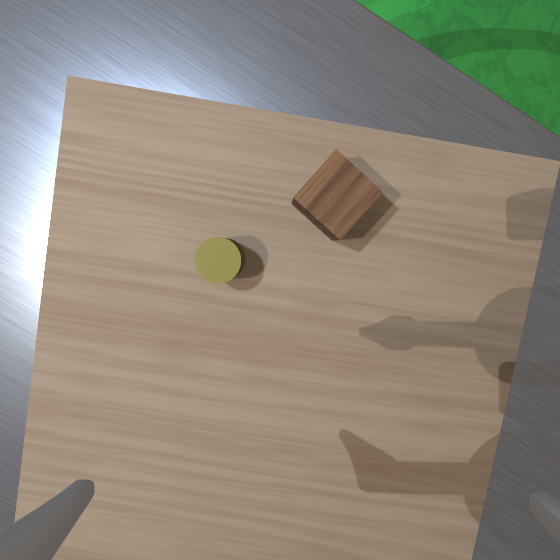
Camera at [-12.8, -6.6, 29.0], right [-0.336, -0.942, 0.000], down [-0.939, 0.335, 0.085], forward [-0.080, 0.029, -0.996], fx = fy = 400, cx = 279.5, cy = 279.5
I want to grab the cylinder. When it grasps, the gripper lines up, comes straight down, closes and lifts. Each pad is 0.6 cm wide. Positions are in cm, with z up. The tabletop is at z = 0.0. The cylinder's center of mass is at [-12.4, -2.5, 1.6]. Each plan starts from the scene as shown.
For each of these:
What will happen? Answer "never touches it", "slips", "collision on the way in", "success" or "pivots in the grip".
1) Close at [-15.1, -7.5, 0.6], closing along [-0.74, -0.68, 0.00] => collision on the way in
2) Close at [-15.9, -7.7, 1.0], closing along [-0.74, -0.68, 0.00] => collision on the way in
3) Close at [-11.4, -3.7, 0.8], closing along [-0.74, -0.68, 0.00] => slips
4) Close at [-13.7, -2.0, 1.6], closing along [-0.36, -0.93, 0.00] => slips
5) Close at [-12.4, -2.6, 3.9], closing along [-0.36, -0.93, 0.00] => never touches it
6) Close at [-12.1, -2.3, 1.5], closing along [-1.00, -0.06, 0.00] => success
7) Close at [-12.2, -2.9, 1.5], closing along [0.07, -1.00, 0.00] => collision on the way in
